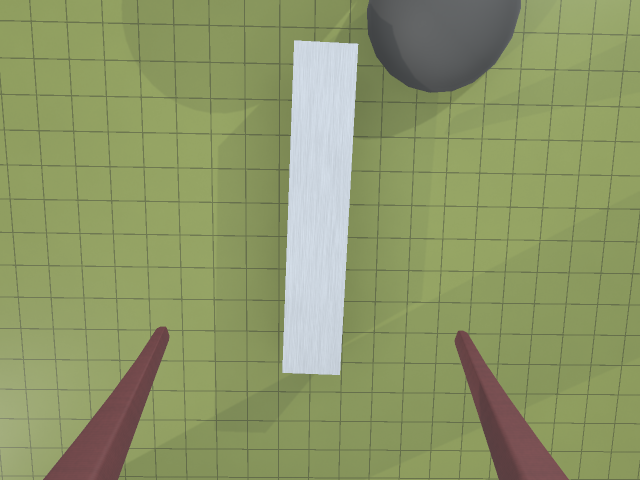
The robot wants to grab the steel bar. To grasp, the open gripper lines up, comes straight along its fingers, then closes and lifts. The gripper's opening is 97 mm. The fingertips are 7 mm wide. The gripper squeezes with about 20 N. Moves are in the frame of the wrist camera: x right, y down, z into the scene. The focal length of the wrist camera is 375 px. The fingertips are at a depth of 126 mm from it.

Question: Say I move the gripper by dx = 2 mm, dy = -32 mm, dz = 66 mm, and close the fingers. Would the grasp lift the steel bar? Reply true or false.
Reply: true
